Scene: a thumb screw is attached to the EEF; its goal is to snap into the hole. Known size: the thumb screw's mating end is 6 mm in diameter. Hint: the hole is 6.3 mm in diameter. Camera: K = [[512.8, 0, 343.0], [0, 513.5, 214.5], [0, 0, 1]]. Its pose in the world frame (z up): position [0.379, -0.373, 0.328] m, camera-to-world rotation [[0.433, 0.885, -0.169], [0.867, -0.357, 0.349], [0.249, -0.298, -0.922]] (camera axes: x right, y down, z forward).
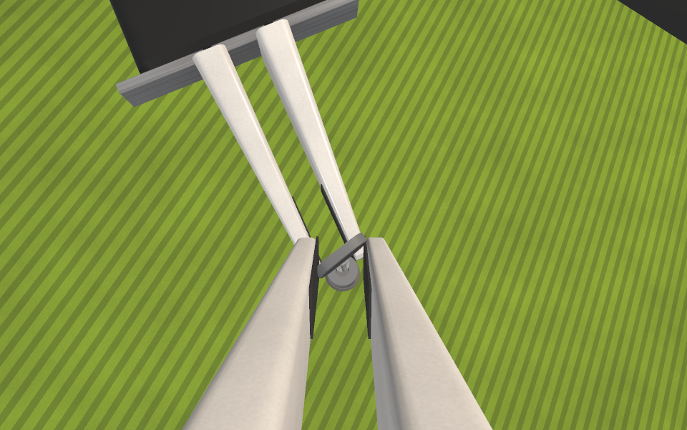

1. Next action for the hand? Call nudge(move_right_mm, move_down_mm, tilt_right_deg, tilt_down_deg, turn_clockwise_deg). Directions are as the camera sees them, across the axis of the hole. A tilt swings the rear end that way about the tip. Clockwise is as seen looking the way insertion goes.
nudge(0.0, 0.0, 0, 0, 0)
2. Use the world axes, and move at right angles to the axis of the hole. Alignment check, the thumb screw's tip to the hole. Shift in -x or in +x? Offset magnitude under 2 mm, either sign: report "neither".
neither
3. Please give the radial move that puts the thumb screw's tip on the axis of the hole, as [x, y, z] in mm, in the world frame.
[0.0, 0.0, 0.0]
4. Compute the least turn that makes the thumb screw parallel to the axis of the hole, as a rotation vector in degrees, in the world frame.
[0, 0, 0]
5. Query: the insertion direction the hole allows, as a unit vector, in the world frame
[0.00, 0.28, -0.96]
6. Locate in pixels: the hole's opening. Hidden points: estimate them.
x=342, y=270
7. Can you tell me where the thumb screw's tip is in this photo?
x=341, y=264
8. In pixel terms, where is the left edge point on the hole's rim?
x=335, y=270
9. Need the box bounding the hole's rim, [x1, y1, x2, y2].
[335, 263, 348, 276]
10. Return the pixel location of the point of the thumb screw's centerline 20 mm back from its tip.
x=341, y=259
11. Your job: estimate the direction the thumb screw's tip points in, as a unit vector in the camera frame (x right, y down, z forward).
[0.00, 0.19, 0.98]
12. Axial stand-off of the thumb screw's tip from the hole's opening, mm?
Unclear when looking along the axis: about 24 to 50 mm. A side view would settle it.
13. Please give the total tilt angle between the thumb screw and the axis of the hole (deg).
0.0
